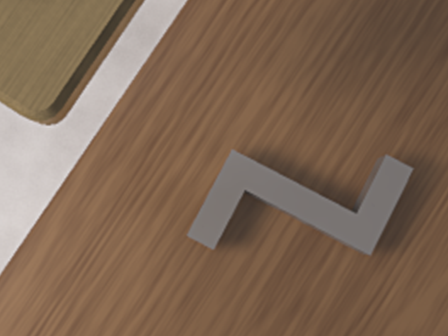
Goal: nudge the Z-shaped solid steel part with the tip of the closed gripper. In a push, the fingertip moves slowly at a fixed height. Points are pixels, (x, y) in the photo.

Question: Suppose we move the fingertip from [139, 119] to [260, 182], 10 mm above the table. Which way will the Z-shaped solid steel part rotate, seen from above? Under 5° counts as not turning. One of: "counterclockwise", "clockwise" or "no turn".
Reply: no turn

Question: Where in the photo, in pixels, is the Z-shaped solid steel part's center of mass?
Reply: [298, 202]
